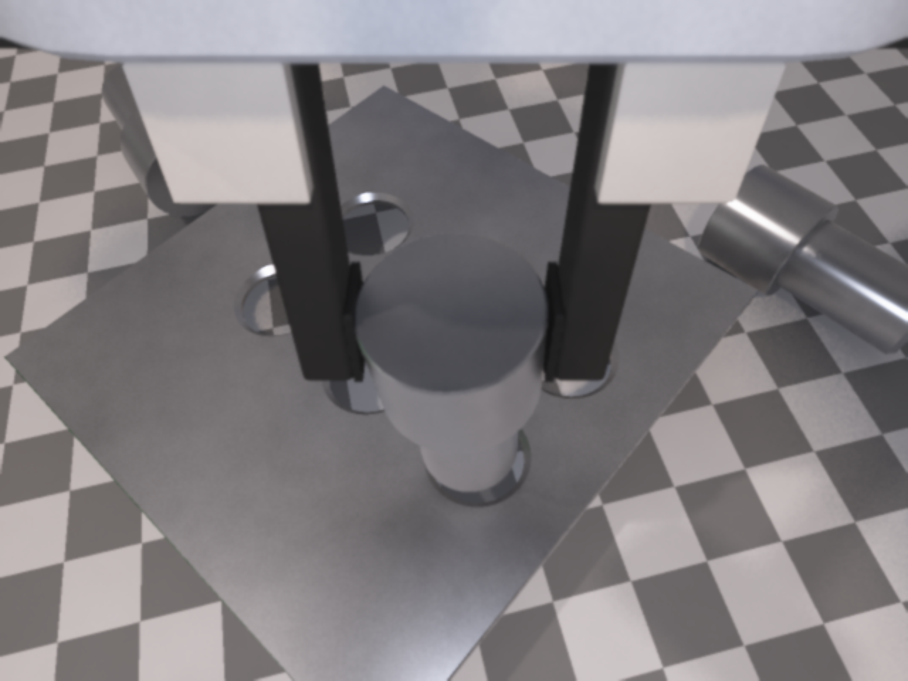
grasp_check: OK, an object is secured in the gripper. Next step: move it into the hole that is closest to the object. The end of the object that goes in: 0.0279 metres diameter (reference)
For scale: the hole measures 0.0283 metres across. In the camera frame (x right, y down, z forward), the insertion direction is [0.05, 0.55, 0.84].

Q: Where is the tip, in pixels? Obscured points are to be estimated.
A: (469, 447)

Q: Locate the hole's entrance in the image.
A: (477, 455)

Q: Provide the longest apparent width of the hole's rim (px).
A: 94 px

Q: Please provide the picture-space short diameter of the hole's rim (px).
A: 87 px

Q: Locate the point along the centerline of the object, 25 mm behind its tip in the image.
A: (464, 412)

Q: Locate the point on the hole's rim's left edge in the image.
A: (430, 457)

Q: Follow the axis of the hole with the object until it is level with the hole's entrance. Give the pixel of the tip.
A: (470, 455)

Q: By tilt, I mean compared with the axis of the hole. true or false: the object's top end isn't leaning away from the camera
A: true

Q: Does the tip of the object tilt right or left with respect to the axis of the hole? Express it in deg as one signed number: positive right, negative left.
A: 1
